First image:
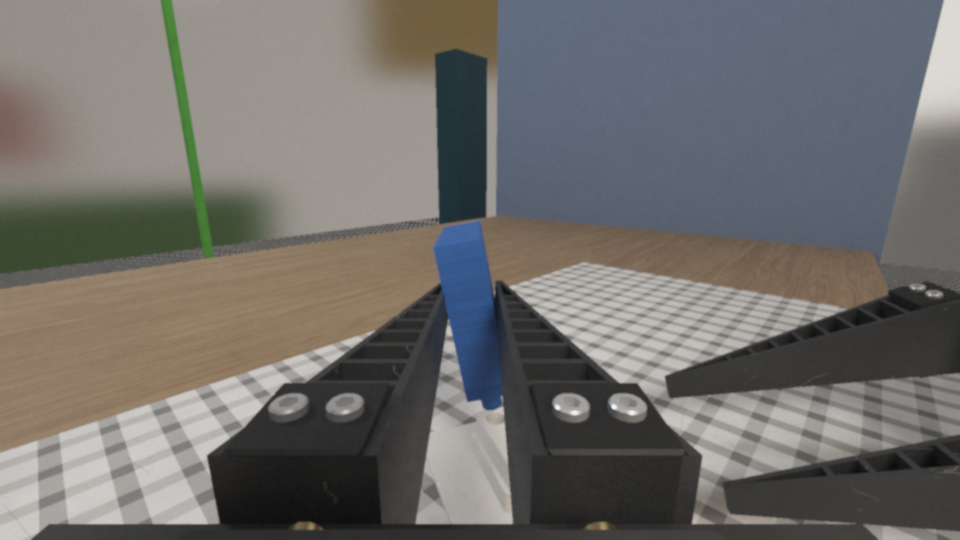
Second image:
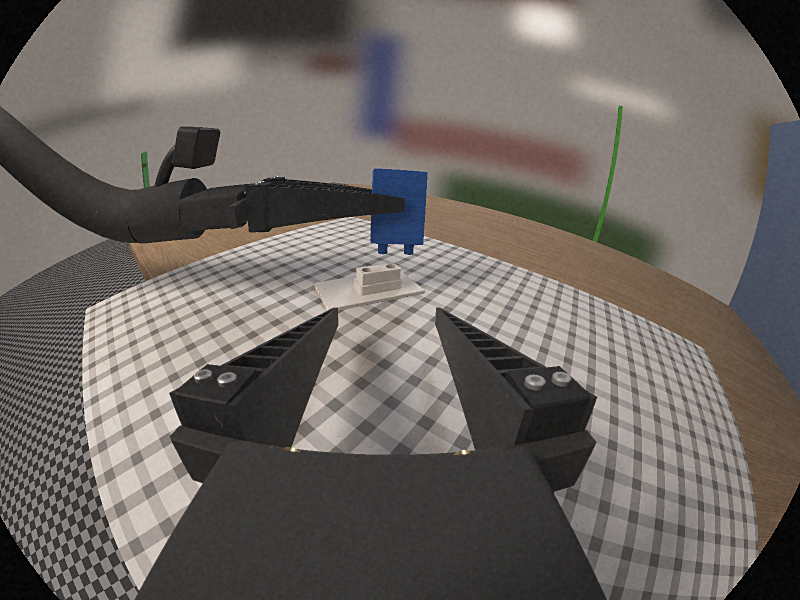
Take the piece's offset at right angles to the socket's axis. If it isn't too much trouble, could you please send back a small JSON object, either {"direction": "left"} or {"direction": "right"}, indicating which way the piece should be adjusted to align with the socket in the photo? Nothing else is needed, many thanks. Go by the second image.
{"direction": "left"}

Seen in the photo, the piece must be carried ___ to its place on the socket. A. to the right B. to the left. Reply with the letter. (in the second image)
B

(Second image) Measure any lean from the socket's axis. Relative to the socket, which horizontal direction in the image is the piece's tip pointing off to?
Right

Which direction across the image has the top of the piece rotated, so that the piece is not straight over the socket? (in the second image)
Left

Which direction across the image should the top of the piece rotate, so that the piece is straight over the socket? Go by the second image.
Right

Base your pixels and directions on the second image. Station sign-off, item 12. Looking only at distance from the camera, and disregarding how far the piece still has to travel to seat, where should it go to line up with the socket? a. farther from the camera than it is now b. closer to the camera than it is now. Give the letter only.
b

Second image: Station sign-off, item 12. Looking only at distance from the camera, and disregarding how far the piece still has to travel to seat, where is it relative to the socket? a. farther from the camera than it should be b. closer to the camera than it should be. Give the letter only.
a

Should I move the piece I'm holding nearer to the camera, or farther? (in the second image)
I should move it nearer.

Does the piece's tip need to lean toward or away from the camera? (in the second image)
It needs to lean away from the camera.

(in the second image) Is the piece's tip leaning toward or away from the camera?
It's leaning toward the camera.
